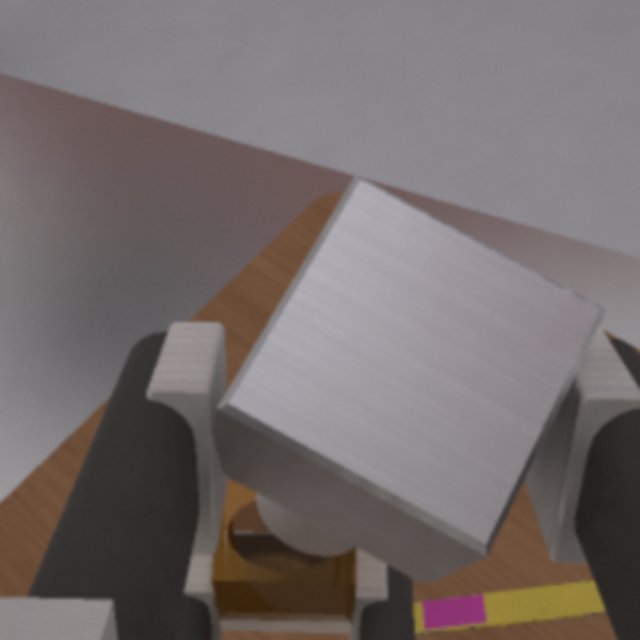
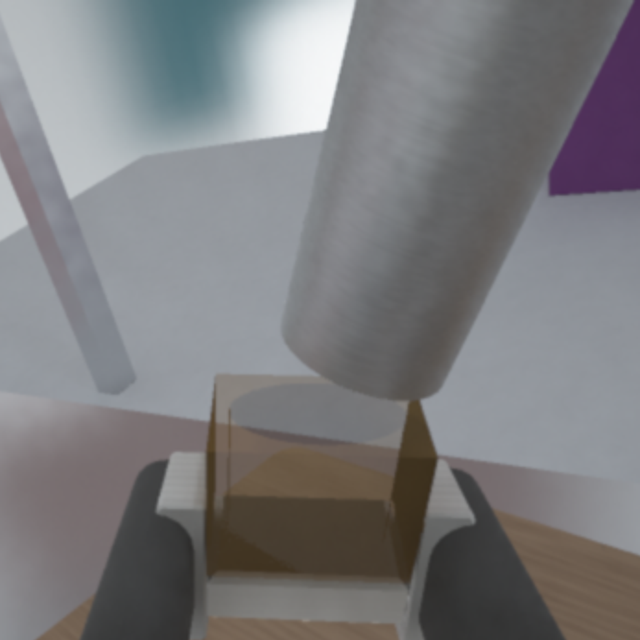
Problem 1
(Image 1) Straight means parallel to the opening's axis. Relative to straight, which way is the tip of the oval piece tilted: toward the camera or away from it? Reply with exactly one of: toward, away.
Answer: away
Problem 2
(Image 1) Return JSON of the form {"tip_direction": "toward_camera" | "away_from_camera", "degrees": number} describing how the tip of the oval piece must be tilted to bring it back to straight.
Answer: {"tip_direction": "toward_camera", "degrees": 17}
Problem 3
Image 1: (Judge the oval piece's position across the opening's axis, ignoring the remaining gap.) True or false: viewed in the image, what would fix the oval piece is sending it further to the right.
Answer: False
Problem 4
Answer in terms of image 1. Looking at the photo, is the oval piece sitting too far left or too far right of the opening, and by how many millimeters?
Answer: Too far right, 6 mm
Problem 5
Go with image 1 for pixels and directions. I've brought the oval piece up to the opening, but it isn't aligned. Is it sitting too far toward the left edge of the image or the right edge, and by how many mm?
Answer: The right edge, 6 mm
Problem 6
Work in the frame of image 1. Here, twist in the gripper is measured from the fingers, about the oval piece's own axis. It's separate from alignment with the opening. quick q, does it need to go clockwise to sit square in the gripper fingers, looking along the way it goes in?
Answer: no
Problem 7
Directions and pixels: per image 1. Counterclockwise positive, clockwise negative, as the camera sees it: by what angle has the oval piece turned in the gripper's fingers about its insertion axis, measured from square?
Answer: -27°
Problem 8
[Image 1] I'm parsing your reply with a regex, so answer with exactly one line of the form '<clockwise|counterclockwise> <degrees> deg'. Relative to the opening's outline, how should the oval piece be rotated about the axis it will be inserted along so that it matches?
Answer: counterclockwise 26 deg
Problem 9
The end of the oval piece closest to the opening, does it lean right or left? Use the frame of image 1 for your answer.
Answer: It leans left.
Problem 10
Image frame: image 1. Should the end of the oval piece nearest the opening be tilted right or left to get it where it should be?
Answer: right
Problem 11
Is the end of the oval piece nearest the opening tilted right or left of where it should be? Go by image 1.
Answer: left
